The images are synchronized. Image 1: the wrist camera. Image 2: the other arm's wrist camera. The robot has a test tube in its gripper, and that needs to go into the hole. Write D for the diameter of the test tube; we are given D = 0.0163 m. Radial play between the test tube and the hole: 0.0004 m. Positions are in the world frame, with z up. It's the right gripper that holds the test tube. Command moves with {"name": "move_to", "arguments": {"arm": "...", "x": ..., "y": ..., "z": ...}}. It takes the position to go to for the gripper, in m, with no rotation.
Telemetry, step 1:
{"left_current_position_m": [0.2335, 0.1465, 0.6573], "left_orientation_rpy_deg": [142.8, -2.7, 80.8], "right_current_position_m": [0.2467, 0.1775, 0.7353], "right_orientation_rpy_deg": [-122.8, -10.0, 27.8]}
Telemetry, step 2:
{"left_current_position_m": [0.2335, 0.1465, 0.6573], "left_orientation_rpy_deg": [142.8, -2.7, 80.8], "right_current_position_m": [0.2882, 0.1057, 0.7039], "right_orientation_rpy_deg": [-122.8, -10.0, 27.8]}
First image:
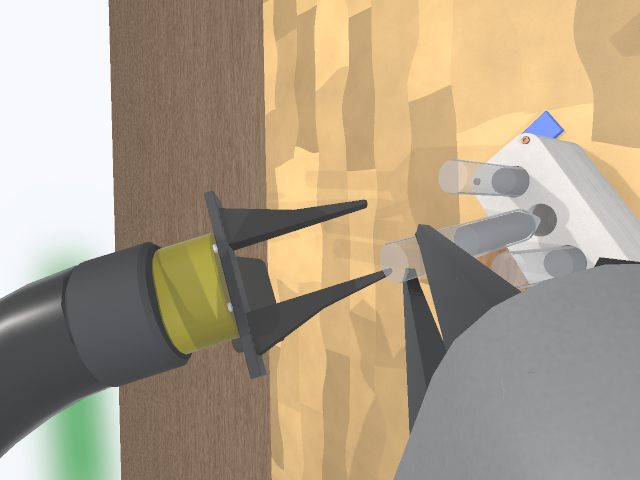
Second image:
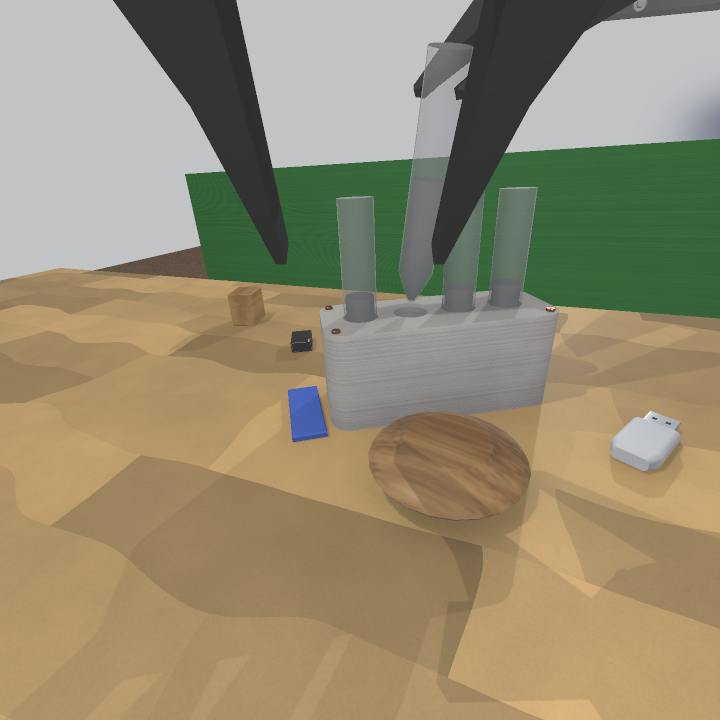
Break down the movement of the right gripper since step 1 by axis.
[0.0415, -0.0718, -0.0314]

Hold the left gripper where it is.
{"name": "move_to", "arguments": {"arm": "left", "x": 0.2335, "y": 0.1465, "z": 0.6573}}
